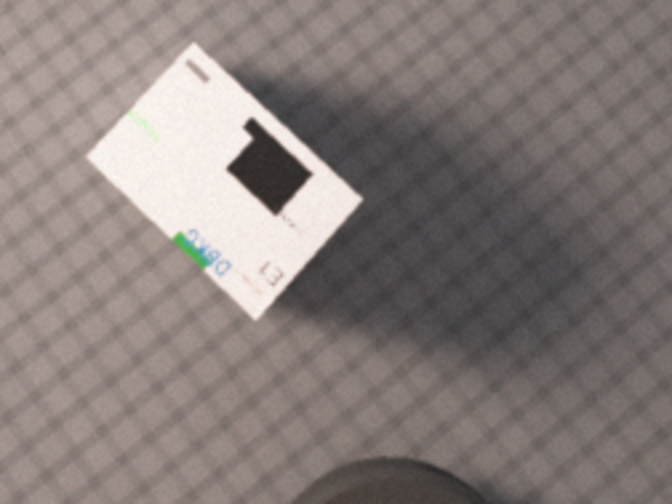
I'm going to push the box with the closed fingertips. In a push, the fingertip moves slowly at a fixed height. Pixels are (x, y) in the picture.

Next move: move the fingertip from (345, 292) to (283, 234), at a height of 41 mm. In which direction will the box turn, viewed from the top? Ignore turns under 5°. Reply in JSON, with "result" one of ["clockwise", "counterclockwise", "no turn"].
{"result": "no turn"}
